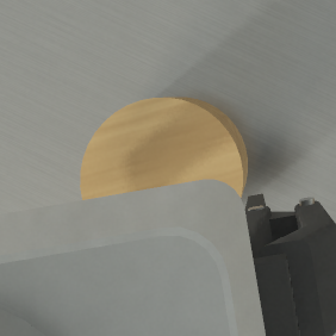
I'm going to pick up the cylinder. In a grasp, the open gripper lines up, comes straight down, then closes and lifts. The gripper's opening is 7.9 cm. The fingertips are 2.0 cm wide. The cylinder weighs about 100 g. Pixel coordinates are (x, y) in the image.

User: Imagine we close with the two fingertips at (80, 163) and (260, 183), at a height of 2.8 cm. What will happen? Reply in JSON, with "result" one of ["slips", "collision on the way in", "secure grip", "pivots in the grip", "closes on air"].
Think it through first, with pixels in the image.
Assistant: Way in: clear.
The fingers overlap it by 2.2 cm from their tips.
Width at the pads: 6.5 cm
Once gripped, the pads press on it head-on.
Weight: about 100 g
Center of mass: (171, 171), 0.0 cm horizontally from the middle of where it's gripped
The pads can hold that.
Answer: {"result": "secure grip"}
